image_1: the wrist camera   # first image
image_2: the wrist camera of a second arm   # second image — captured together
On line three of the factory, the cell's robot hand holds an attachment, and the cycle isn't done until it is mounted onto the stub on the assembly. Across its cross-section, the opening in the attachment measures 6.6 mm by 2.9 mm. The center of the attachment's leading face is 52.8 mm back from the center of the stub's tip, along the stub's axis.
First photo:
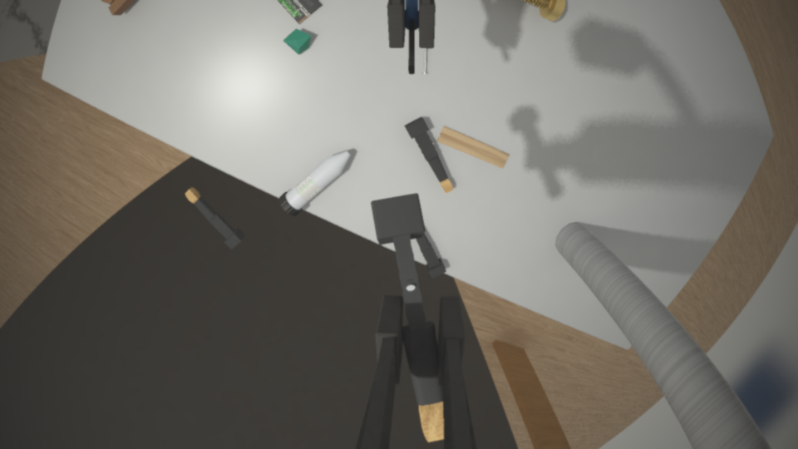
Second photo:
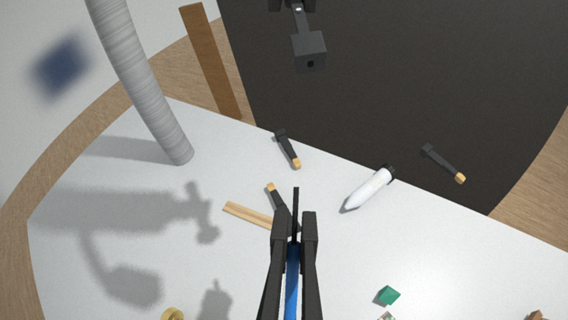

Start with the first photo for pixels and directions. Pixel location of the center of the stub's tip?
(411, 70)
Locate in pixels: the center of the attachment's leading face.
(394, 203)
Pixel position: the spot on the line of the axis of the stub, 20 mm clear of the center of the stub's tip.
(411, 115)
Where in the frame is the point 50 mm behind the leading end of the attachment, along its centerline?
(423, 362)
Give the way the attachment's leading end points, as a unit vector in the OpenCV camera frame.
[-0.18, -0.97, 0.15]
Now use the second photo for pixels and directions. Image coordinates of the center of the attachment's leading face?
(310, 64)
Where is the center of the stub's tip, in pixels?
(296, 186)
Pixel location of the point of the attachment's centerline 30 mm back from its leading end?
(297, 12)
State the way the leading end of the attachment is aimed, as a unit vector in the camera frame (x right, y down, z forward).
[0.16, 0.98, -0.08]
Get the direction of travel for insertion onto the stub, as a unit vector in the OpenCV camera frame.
[-0.04, 1.00, -0.05]
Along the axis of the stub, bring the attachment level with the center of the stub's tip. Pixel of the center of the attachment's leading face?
(307, 188)
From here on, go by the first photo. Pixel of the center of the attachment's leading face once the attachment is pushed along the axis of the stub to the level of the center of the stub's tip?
(398, 63)
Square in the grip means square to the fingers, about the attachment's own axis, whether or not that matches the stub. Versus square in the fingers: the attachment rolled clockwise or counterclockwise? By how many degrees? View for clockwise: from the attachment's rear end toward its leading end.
clockwise, 4 degrees
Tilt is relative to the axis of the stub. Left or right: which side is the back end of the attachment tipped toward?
Right
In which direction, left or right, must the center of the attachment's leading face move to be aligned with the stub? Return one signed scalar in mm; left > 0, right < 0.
-4.8
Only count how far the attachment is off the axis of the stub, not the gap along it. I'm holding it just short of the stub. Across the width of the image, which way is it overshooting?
To the left.
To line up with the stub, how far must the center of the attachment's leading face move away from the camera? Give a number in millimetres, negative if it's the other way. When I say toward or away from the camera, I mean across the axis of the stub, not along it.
4.3
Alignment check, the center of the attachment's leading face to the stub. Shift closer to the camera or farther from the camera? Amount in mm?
farther, 4.3 mm
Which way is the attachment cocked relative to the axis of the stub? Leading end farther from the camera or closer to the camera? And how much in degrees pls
closer, 1 degree
